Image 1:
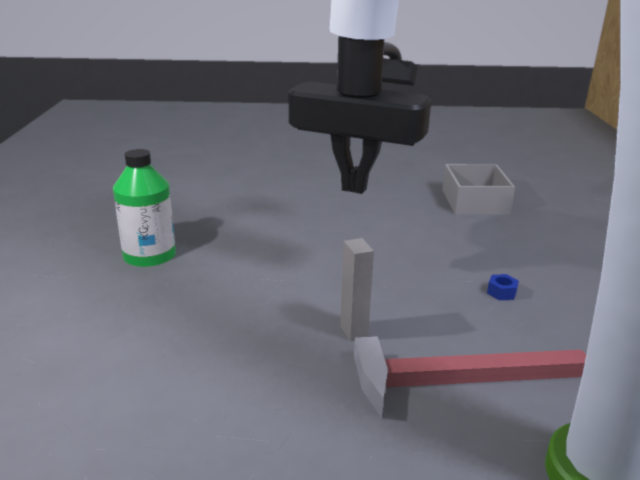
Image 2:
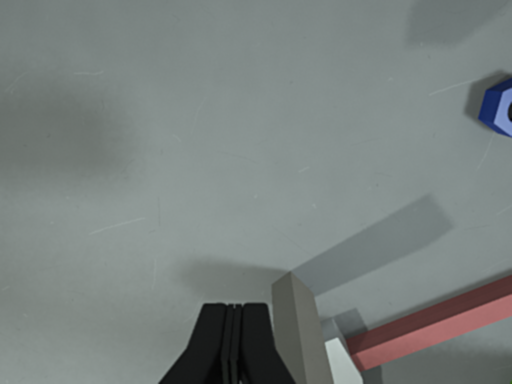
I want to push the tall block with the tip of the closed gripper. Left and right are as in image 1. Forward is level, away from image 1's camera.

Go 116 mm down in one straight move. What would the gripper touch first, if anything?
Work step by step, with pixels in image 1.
Path of the gripper's tip: (354, 189) to (350, 279)
Height above the table: 128 mm to 12 mm
Nothing is in the way.
Answer: Nothing
